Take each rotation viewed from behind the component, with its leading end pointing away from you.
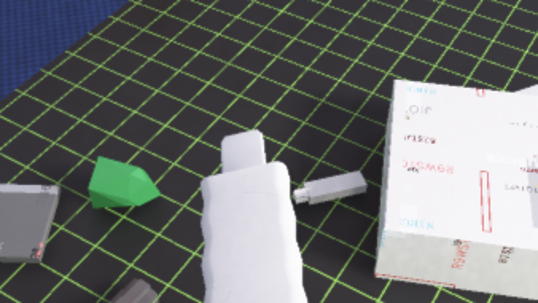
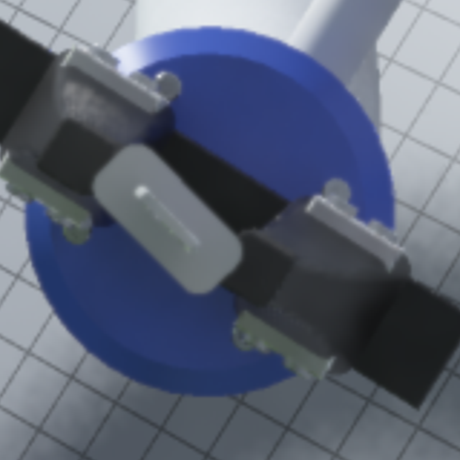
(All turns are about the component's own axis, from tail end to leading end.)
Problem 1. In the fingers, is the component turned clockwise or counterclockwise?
counterclockwise
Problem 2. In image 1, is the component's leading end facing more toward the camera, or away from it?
away
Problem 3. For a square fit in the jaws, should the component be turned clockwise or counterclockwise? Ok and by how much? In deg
clockwise, 13 degrees
